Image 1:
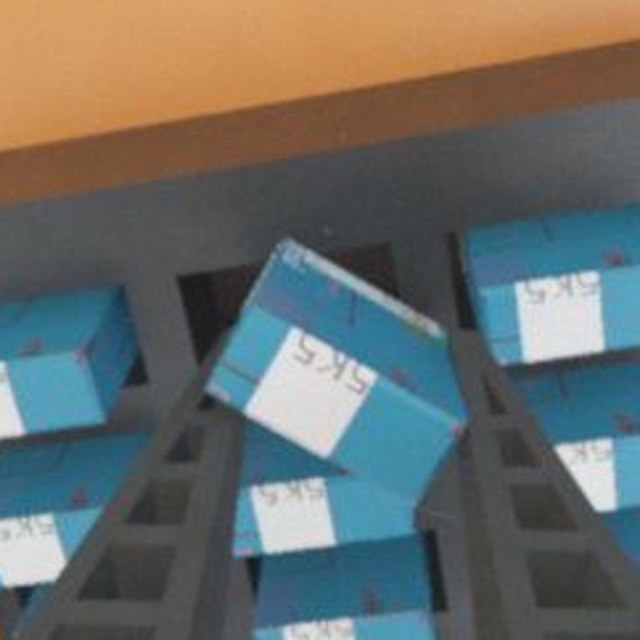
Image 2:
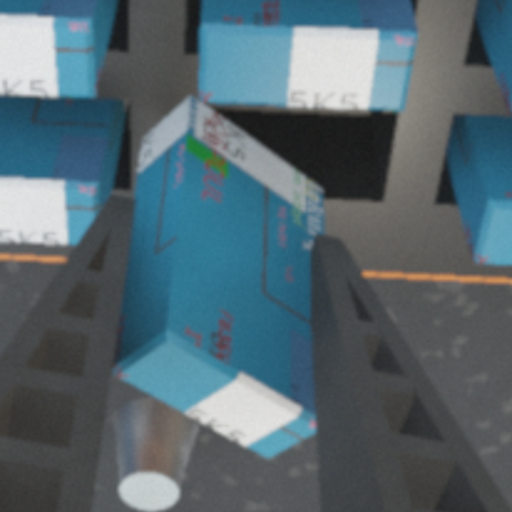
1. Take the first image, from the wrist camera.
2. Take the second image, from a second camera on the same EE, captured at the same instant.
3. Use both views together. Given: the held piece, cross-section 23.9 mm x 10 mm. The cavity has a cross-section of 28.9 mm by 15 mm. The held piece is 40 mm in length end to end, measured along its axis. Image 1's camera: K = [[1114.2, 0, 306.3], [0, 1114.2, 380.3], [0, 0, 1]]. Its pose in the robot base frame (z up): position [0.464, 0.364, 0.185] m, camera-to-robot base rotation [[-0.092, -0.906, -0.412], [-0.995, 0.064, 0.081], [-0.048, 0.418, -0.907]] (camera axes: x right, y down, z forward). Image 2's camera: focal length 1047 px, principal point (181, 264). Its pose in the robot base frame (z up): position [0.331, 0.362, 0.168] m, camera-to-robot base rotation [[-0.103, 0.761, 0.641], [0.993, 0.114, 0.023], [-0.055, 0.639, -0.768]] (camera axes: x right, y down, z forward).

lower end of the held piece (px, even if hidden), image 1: (345, 314)
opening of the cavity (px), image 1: (292, 311)
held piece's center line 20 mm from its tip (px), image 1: (341, 355)
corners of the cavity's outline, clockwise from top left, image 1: (175, 275), (391, 241), (407, 346), (199, 377)
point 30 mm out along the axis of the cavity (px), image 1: (276, 410)
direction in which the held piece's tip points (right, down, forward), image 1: [0.06, -0.29, 0.95]
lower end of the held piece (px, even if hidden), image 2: (234, 161)
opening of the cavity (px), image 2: (286, 153)
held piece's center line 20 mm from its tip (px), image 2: (228, 270)
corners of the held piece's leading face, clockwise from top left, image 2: (150, 135), (192, 97), (315, 186), (272, 218)
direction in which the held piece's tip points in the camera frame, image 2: [0.07, -0.73, 0.67]
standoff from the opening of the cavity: 3.0 mm
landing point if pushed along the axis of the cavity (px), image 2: (234, 148)
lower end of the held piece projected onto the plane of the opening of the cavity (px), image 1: (345, 306)
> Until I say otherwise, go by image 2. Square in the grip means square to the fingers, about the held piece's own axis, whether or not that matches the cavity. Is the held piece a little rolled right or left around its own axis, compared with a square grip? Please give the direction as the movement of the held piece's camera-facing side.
right
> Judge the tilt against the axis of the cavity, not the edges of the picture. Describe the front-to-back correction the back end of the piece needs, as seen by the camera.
Leaning toward the camera
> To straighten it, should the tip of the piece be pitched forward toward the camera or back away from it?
The tip should be pitched back away from the camera.
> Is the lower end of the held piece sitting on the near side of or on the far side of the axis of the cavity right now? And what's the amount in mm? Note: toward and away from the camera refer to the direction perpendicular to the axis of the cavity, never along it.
near side, 0.9 mm
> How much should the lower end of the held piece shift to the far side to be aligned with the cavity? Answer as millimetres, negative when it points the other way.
0.9
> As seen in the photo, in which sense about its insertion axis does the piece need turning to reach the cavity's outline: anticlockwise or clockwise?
anticlockwise
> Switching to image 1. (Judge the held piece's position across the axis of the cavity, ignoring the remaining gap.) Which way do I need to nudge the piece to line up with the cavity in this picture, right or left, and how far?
Left, 7.0 mm
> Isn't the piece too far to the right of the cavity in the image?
Yes
